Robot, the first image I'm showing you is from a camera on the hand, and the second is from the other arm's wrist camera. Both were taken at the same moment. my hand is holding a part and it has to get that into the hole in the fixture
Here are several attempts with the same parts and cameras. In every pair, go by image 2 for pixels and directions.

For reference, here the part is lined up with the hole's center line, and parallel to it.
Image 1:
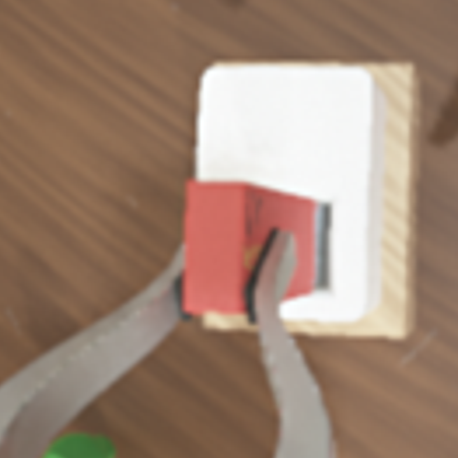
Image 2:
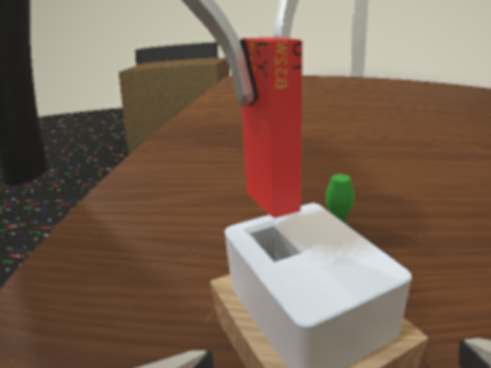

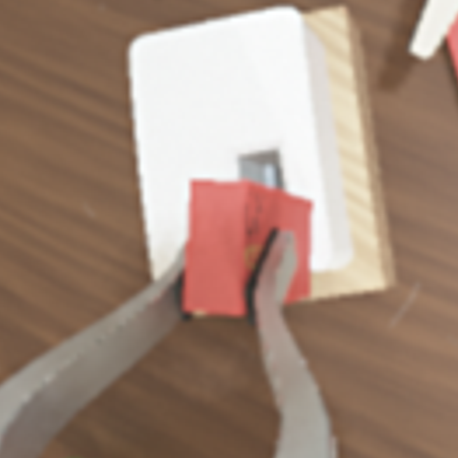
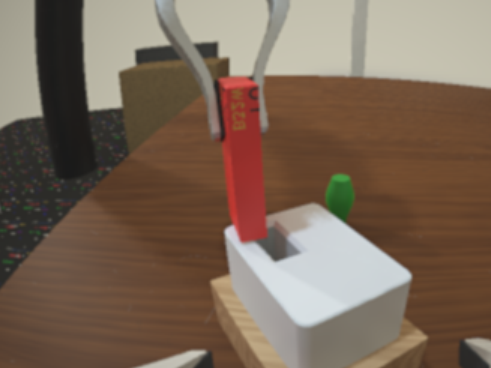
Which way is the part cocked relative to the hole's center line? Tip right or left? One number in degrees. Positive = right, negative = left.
1

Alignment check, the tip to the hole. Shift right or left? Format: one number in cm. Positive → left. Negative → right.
-1.2

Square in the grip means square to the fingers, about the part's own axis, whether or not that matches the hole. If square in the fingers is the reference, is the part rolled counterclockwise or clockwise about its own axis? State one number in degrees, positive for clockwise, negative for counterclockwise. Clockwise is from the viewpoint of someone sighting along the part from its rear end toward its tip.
1

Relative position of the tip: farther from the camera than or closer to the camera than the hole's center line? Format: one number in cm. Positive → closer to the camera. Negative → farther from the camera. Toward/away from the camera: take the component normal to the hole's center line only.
-1.1

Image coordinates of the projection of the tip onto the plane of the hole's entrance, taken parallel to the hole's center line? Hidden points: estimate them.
(248,228)

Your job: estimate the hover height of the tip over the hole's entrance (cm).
0.1 cm

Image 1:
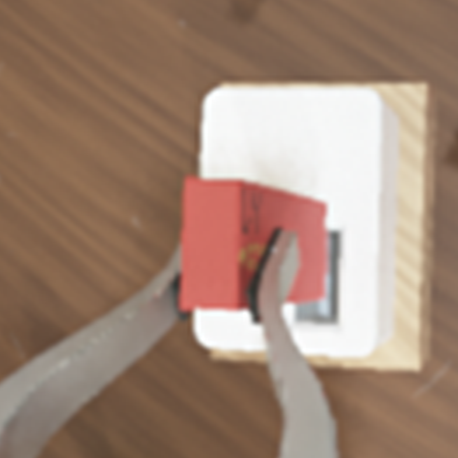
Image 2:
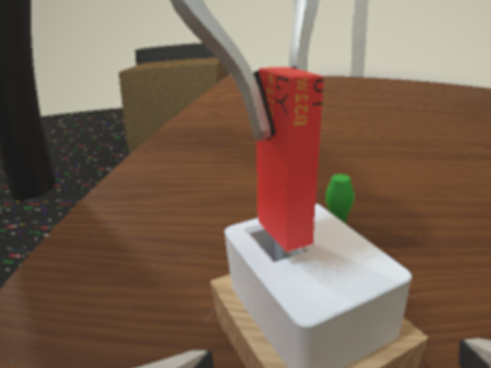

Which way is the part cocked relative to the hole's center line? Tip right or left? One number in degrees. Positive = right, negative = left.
-2

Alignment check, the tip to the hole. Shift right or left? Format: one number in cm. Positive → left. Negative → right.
0.4

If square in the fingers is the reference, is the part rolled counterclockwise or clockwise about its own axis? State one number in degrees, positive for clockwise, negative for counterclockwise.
0

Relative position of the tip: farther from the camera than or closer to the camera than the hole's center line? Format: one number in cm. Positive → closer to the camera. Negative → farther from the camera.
0.6

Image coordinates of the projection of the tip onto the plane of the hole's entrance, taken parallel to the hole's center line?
(284,246)

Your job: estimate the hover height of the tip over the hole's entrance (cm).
0.7 cm
